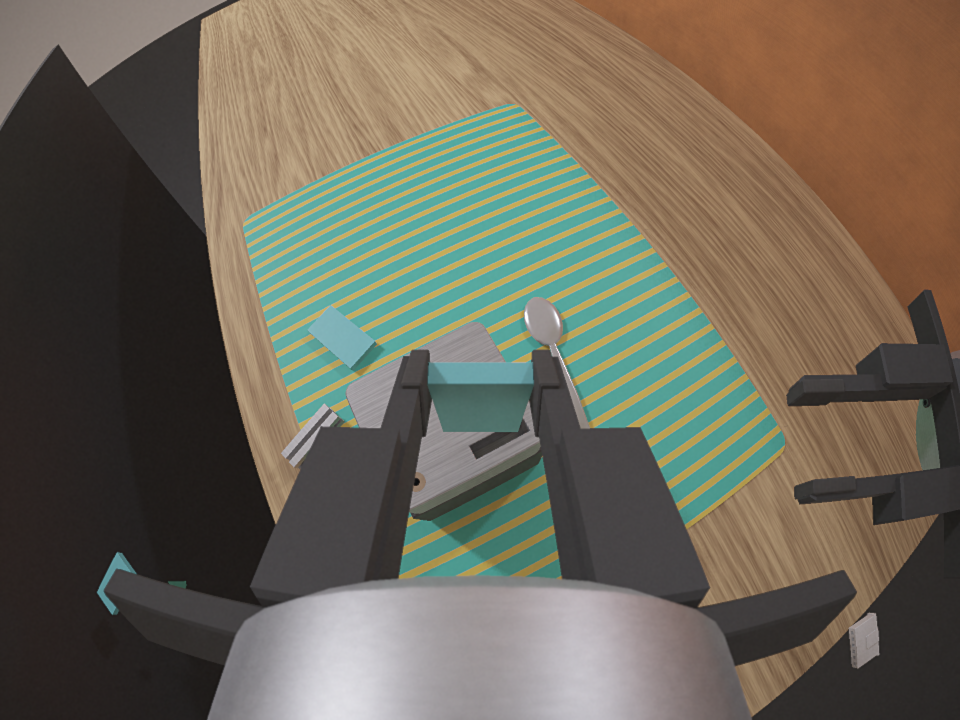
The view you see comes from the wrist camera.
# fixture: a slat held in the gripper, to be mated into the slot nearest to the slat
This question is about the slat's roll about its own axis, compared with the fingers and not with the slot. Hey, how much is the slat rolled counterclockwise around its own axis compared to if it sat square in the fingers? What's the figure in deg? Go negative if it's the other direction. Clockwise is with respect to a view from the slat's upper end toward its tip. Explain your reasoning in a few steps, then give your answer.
Across its tip, its midline runs from (443, 423) to (517, 424)
Square in the fingers, that would run from (443, 423) to (517, 424)
So it's rolled about 0°
Final answer: 0
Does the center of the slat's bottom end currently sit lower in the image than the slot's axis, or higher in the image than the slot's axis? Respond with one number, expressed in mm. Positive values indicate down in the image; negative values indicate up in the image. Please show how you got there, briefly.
Tip at (480, 424), slot at (499, 438)
Gap along the axis ≈ 46.1 mm
Pushed straight in, it lands at (485, 446)
Its miss has a component of 8.2 px down in the image
Scale that way ≈ 2.05 px/mm
Offset = 8.2 / 2.05 = 4.0 mm
Final answer: +4.0
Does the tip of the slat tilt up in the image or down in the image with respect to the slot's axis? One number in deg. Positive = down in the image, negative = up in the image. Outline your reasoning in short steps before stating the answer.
Tip at (480, 424)
50 mm back along its center line: (480, 377)
If it were straight, that would be at (470, 380)
The difference has a component of 2.6 px up in the image
At about 3.5 px/mm, that's 2.6 / 3.5 = 0.7 mm
Its upper end leans asin(0.7 / 50) = 1° that way, so its tip points down in the image
Final answer: +1
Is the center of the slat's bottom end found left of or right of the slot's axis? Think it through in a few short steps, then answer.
Tip at (480, 424), slot at (499, 438)
Gap along the axis ≈ 46.1 mm
Pushed straight in, it lands at (485, 446)
Its miss has a component of 13.9 px left
Scale that way ≈ 2.1 px/mm
Offset = 13.9 / 2.1 = 6.6 mm
Final answer: left
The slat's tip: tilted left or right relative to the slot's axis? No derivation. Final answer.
left
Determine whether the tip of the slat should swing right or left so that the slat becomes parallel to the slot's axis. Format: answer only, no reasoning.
right
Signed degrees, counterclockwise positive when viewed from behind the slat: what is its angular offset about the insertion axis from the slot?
-28
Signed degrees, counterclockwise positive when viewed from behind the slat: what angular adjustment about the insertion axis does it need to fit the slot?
+28
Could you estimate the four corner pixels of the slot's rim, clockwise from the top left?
(468, 445), (522, 417), (530, 430), (476, 459)
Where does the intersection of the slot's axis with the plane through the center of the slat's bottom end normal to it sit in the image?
(498, 413)
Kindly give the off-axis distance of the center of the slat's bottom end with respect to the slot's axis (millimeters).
7.8
